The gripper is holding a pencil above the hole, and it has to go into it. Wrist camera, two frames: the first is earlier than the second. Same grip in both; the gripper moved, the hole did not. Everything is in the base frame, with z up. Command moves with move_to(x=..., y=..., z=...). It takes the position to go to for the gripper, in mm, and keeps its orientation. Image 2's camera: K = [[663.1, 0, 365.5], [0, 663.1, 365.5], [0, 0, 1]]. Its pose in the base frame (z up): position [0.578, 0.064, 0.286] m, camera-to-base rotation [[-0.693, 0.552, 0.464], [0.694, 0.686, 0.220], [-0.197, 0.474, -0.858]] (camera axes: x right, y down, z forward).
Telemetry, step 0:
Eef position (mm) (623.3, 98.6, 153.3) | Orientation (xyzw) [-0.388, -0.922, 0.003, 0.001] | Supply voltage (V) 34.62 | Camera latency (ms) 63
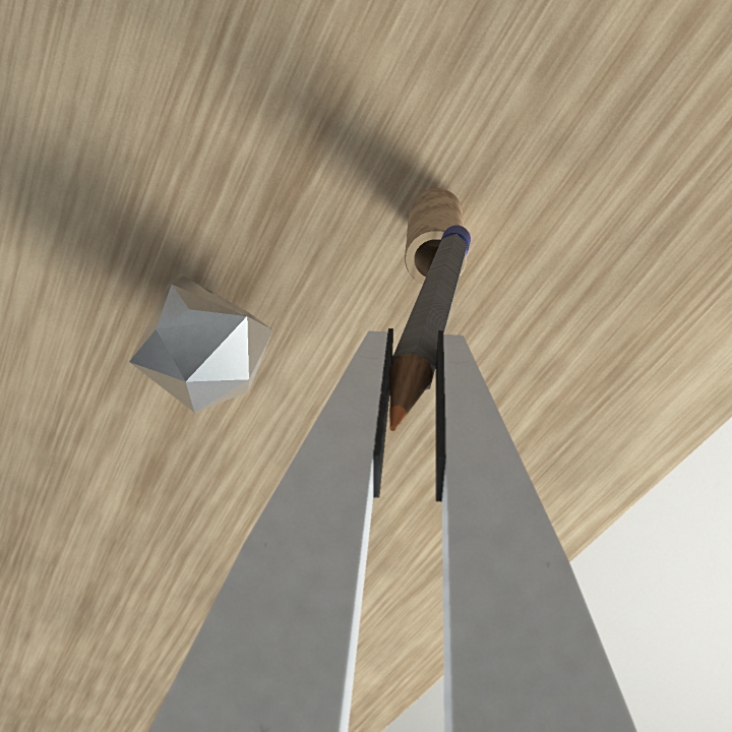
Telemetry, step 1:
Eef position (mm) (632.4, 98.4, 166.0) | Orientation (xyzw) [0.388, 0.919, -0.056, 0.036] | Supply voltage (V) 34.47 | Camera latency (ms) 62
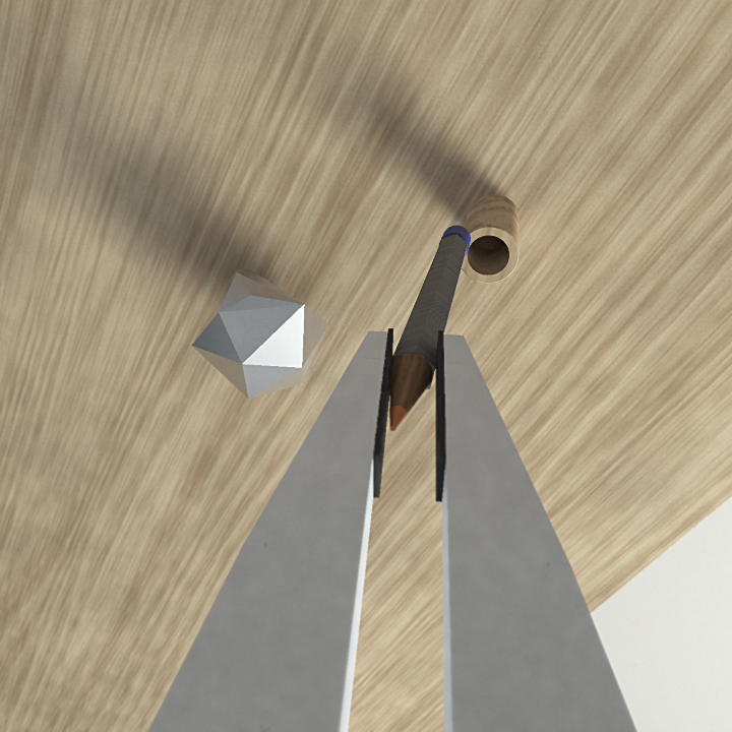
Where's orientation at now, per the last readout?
[0.388, 0.919, -0.056, 0.036]
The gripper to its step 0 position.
move_to(x=623.3, y=98.6, z=153.3)
